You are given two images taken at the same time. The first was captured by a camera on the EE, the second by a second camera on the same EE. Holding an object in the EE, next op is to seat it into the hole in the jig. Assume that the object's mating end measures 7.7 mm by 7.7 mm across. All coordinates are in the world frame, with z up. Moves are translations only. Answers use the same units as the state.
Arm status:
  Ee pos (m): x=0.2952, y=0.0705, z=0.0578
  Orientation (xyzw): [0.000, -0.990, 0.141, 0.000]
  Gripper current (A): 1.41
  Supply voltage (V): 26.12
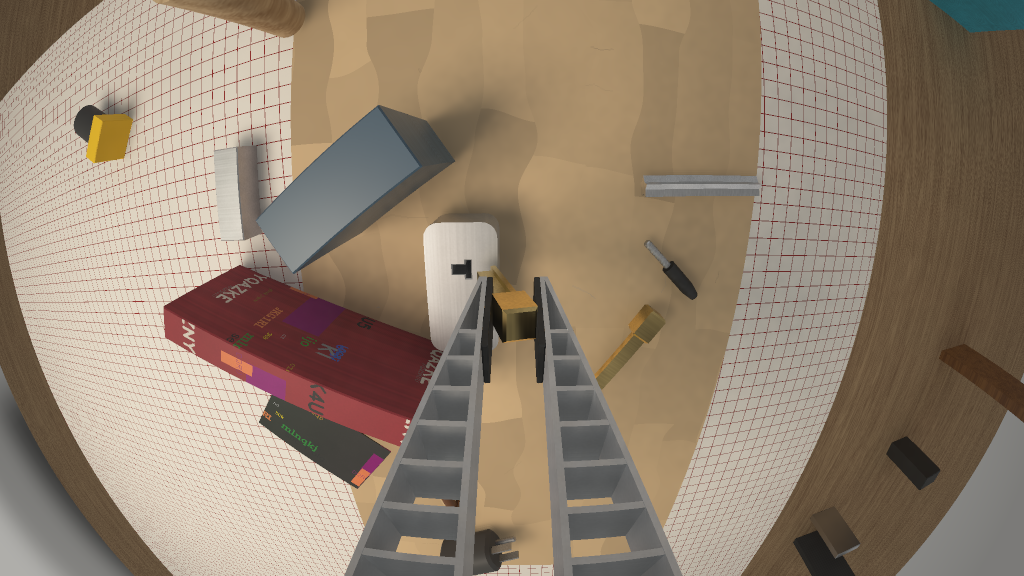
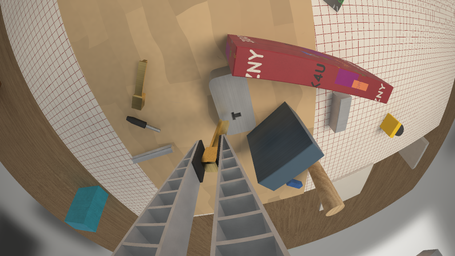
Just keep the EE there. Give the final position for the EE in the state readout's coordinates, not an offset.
x=0.2952, y=0.0705, z=0.0578
